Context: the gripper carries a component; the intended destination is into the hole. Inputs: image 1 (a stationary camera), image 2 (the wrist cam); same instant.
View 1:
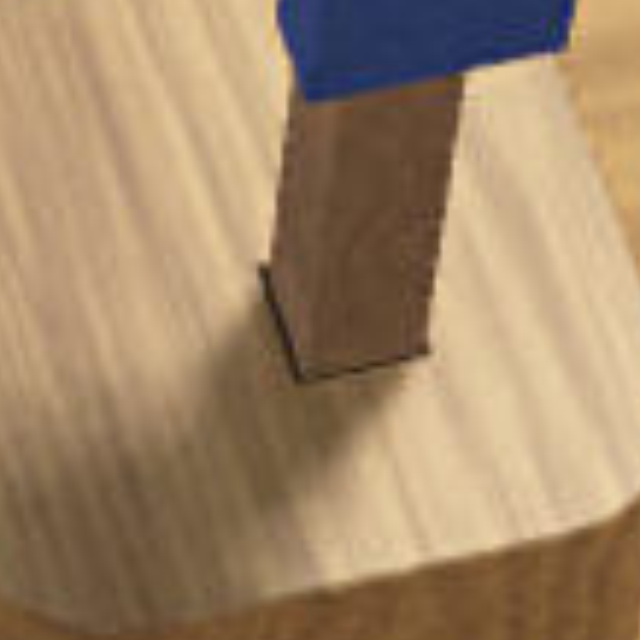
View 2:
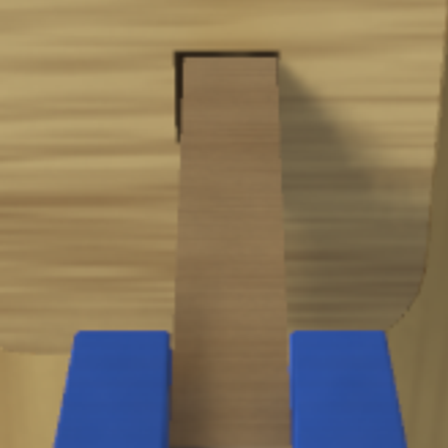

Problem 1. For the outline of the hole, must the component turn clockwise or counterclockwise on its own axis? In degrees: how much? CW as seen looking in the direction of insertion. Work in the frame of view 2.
0 degrees

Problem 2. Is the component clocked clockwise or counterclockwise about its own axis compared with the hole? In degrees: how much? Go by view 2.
0 degrees

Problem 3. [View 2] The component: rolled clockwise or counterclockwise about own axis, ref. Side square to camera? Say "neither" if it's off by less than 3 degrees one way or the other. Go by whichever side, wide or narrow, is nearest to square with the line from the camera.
neither

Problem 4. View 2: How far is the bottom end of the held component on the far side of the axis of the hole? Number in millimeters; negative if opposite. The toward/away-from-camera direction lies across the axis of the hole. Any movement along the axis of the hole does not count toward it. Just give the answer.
0.0
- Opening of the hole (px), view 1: (343, 310)
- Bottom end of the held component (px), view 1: (345, 312)
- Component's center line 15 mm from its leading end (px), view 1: (360, 201)
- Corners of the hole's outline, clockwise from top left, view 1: (254, 264), (389, 235), (433, 355), (296, 385)
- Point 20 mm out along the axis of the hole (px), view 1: (363, 161)
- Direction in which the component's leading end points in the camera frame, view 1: [0.03, 0.64, 0.77]
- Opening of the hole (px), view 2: (226, 97)
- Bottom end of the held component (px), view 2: (230, 98)
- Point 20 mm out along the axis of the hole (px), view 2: (226, 209)
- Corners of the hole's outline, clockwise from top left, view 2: (173, 50), (279, 50), (277, 142), (175, 142)
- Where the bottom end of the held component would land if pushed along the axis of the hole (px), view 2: (230, 97)
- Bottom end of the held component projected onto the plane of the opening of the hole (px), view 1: (345, 314)

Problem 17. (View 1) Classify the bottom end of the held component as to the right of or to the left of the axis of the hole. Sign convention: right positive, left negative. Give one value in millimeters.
0.2

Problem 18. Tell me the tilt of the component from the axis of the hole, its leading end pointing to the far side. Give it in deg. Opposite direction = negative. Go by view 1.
0
